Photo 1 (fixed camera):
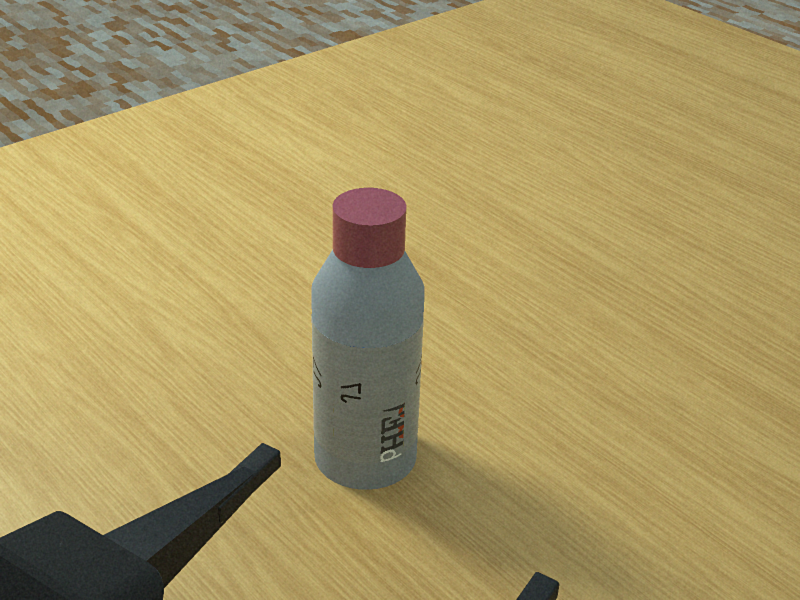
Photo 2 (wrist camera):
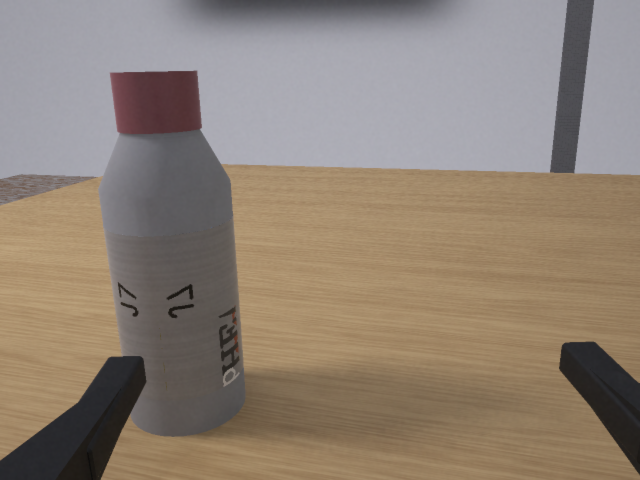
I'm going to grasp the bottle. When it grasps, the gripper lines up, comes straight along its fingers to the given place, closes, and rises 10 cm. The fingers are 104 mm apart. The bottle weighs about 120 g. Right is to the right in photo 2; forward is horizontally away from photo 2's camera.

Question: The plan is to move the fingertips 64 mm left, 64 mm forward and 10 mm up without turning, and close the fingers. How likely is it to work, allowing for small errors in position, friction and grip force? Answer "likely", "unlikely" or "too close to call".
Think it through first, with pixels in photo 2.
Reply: Open fingertips: [16, 255] and [308, 246]
Their height above the table: 65 mm
Way in: clear.
The fingers overlap it by 18 mm from their tips.
Width at the pads: 43 mm
Once gripped, the pads press on it about 10° from head-on.
Weight: about 120 g
Center of mass: [175, 272]
The pads can hold that.
Answer: likely

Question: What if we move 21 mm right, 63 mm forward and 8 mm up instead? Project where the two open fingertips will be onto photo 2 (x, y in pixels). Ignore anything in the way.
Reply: [256, 256] and [548, 247]

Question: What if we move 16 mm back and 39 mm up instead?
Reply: [98, 238] and [613, 223]
